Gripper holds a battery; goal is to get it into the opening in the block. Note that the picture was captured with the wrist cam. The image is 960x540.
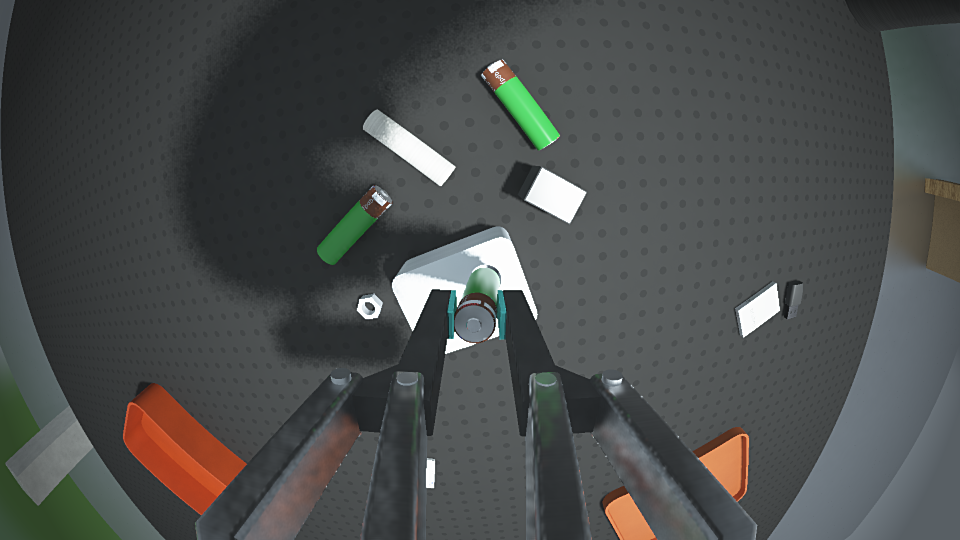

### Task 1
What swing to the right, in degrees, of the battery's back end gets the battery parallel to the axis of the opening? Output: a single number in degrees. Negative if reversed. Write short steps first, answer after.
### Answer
Tip at (484, 282)
50 mm back along its center line: (474, 324)
If it were straight, that would be at (486, 332)
The difference has a component of 12.1 px to the left
At about 3.08 px/mm, that's 12.1 / 3.08 = 3.9 mm
Its back end leans asin(3.9 / 50) = 4° that way, so its tip points to the right
=> 4

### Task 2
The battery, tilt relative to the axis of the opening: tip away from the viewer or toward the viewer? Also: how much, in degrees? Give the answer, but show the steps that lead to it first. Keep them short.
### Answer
If it were straight, the battery would be seen about 19° from end-on
It's seen about 16° from end-on
Its back end leans 19 - 16 = 3° toward the viewer, so its tip points away from the viewer
=> Away, 3 degrees

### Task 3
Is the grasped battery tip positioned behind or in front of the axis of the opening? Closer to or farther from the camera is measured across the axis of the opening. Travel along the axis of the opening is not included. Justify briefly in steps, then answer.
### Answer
Tip at (484, 282), opening at (485, 279)
Gap along the axis ≈ 11.8 mm
Pushed straight in, it lands at (483, 274)
Its miss has a component of 5.5 px toward the viewer
Scale that way ≈ 1.95 px/mm
Offset = 5.5 / 1.95 = 2.8 mm
=> In front

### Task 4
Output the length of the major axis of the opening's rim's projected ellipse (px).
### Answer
32 px

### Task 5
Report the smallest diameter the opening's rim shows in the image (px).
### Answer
30 px

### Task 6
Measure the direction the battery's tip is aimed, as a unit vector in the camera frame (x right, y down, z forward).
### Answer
[0.07, -0.23, 0.97]

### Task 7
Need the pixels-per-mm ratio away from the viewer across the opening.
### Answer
1.9
